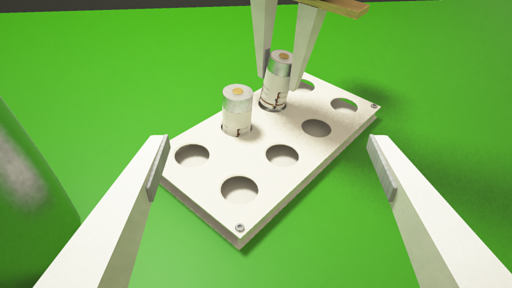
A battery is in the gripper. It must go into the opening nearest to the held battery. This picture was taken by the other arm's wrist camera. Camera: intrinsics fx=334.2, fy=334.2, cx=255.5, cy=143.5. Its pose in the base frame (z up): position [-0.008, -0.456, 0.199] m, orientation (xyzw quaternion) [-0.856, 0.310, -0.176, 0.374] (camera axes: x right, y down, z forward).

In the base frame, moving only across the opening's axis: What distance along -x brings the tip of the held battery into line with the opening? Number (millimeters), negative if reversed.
-0.9
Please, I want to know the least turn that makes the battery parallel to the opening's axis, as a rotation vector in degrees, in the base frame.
[-6, -3, 0]
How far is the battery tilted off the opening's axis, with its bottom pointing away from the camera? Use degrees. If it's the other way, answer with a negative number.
2
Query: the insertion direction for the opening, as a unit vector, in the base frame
[0.00, 0.00, -1.00]
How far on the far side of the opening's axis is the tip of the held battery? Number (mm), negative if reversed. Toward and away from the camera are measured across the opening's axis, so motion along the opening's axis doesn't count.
-0.8
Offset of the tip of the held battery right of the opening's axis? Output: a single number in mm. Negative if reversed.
-0.5
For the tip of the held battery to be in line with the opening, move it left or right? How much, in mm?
0.5 mm right
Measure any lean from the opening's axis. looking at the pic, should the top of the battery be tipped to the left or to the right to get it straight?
left
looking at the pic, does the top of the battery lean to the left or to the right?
right
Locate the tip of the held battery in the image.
(272, 101)
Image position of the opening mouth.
(272, 103)
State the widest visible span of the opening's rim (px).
28
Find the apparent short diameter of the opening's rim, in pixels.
16
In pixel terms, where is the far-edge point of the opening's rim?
(273, 95)
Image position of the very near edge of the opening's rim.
(271, 111)
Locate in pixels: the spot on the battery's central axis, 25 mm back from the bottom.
(277, 80)
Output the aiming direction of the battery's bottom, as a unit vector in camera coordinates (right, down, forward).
[-0.18, 0.71, 0.68]
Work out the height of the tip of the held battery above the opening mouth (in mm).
3.4
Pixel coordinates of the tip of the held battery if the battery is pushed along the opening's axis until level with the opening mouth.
(271, 103)
